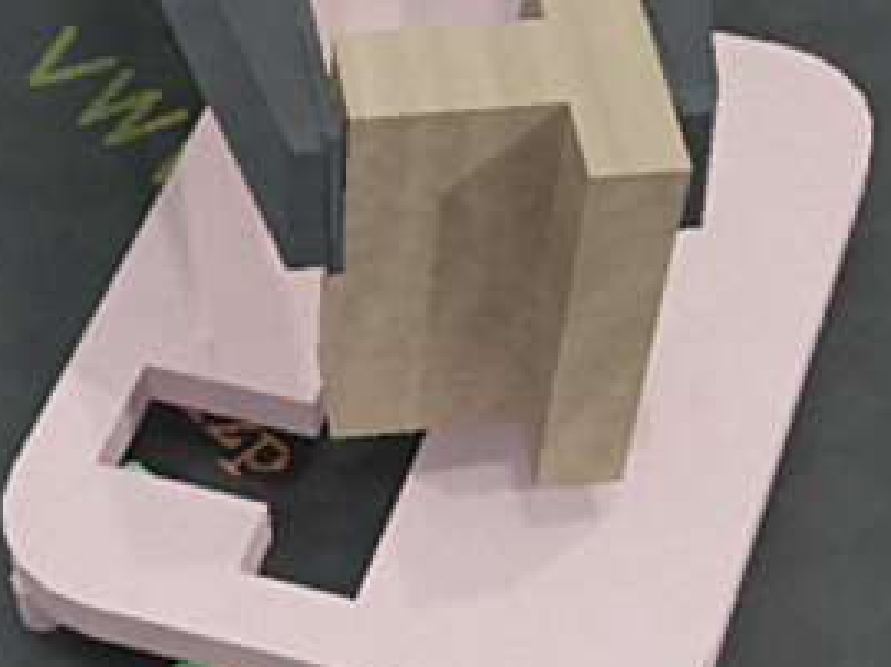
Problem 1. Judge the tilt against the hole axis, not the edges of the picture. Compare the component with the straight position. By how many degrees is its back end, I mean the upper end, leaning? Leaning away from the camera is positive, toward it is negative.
-2.2°
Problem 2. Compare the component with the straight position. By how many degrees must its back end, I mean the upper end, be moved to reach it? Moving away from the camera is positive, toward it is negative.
+2.2°
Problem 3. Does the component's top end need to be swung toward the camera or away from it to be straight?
The top end needs to be swung away from the camera.
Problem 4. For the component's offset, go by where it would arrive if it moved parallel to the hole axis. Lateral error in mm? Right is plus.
22 mm
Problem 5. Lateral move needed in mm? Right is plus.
-22 mm
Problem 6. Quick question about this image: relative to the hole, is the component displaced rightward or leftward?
It's displaced rightward.
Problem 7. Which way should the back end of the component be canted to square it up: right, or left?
It should be canted left.
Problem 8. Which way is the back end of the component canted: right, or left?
It's canted right.
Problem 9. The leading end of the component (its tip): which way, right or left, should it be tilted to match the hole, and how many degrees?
Right, 5.0°
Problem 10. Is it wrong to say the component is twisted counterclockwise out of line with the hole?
No
